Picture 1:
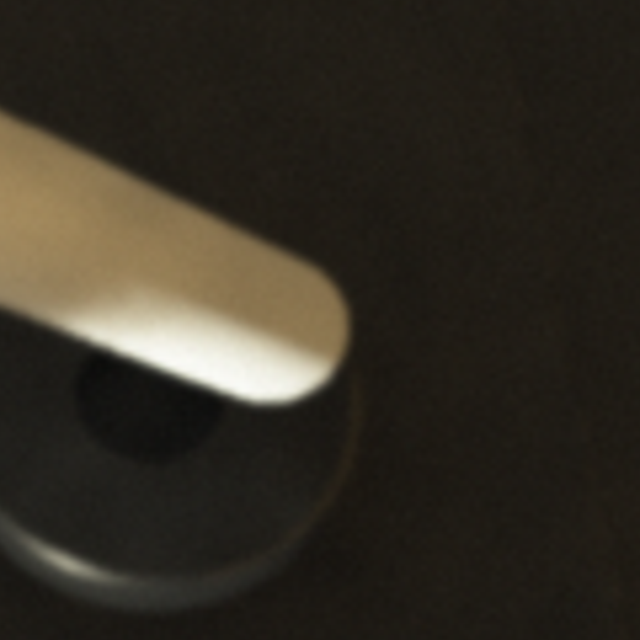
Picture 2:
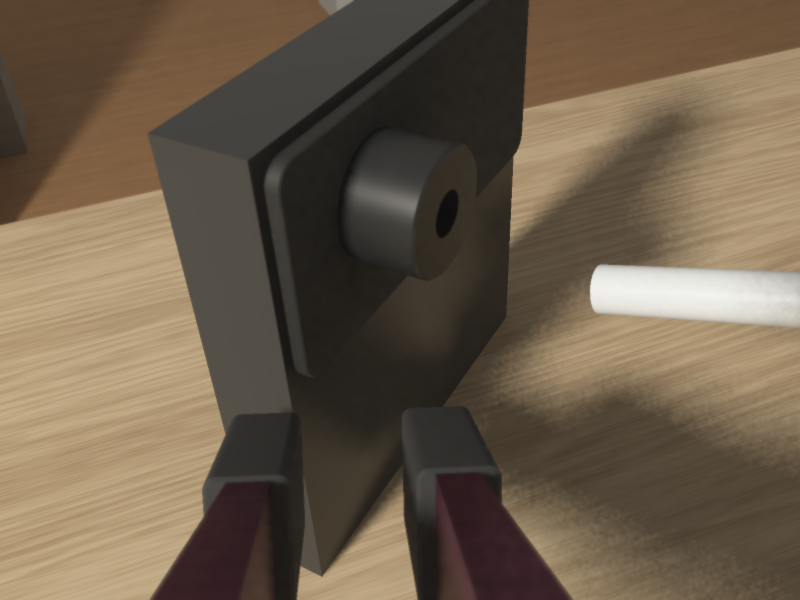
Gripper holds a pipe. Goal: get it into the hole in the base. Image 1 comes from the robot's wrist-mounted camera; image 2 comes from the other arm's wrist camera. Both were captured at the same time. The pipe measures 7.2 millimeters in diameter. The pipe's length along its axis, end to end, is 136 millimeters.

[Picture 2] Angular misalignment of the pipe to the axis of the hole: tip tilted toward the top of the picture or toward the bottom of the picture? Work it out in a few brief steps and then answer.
Tip at (600, 289)
20 mm back along its center line: (744, 297)
If it were straight, that would be at (742, 330)
The difference has a component of 32.9 px toward the top of the picture
At about 7.54 px/mm, that's 32.9 / 7.54 = 4.4 mm
Its back end leans asin(4.4 / 20) = 13° that way, so its tip points toward the bottom of the picture
So: down
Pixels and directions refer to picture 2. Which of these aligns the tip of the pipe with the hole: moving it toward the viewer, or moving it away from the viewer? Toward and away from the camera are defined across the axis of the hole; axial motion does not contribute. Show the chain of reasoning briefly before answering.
Tip at (600, 289), hole at (447, 213)
Gap along the axis ≈ 25.4 mm
Pushed straight in, it lands at (444, 243)
Its miss has a component of 5.2 px away from the viewer
Scale that way ≈ 2.45 px/mm
Offset = 5.2 / 2.45 = 2.1 mm
So: toward
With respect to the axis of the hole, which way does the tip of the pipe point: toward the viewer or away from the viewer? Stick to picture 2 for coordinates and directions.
away
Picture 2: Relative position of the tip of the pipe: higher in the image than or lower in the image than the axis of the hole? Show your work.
Tip at (600, 289), hole at (447, 213)
Gap along the axis ≈ 25.4 mm
Pushed straight in, it lands at (444, 243)
Its miss has a component of 29.5 px toward the bottom of the picture
Scale that way ≈ 6.46 px/mm
Offset = 29.5 / 6.46 = 4.6 mm
So: lower
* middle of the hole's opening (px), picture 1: (148, 395)
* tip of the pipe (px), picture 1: (269, 327)
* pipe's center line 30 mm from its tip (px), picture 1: (89, 249)
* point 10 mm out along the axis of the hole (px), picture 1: (153, 367)
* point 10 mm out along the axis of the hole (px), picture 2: (507, 230)
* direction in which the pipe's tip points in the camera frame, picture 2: [-0.81, -0.06, 0.58]
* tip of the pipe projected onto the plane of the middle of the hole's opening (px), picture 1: (245, 405)
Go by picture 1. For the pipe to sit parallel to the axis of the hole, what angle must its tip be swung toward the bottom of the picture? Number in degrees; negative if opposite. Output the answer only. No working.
2
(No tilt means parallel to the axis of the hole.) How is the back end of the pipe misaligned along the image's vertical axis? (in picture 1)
Tilted down
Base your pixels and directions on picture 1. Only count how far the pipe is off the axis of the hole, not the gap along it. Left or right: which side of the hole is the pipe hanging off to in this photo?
right
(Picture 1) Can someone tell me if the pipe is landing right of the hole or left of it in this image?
It's landing right of it.
